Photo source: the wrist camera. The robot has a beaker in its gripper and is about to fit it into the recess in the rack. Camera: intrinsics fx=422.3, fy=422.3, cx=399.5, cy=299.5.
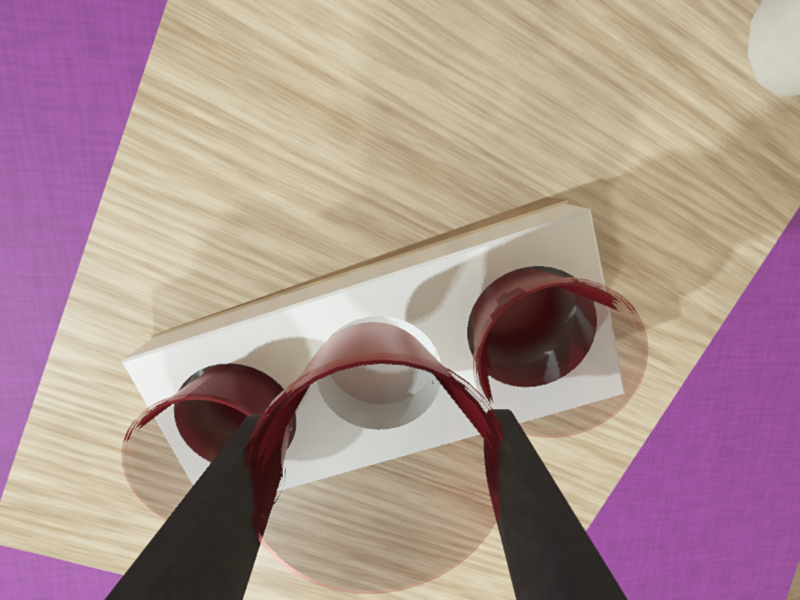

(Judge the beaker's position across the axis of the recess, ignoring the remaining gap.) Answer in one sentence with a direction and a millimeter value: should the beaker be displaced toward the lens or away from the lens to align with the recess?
It should be displaced 13 mm away from the lens.
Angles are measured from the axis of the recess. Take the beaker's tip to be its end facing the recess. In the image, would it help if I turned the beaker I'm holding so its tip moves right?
Yes
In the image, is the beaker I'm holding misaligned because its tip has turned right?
No
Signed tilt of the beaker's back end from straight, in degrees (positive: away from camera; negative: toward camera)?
-4.8°
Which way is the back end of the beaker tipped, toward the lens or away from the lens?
Toward the lens
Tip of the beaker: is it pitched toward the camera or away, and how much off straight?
Away, 4.8°
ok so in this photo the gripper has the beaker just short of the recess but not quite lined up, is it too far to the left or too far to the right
too far to the left
